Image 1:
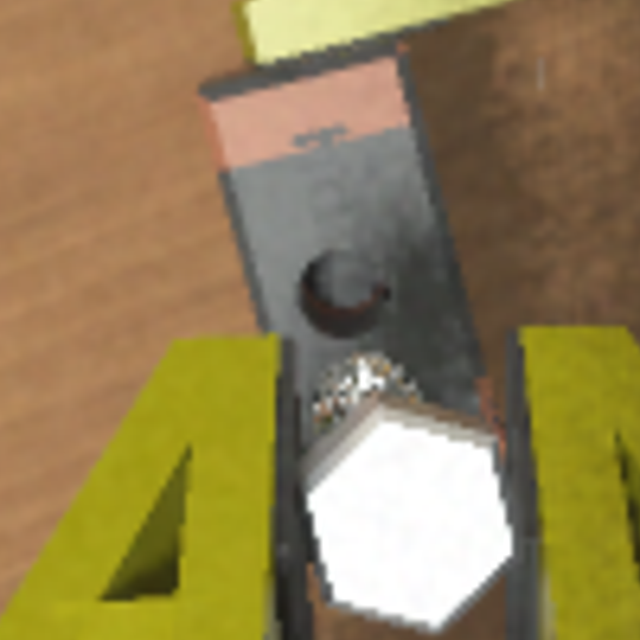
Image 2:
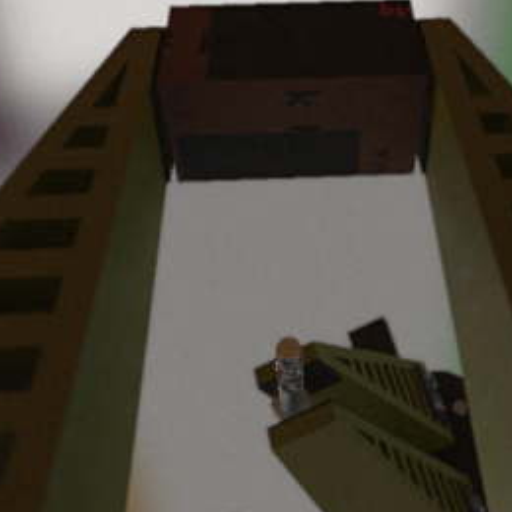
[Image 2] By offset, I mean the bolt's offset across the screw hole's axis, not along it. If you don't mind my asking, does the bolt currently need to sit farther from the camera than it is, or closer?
farther
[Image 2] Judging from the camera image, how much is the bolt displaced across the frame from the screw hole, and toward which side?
3.0 mm toward the left
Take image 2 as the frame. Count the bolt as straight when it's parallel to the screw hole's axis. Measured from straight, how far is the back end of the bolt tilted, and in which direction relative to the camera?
3°, toward the camera
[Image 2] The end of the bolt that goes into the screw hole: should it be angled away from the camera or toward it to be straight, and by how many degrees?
Toward the camera, 3°
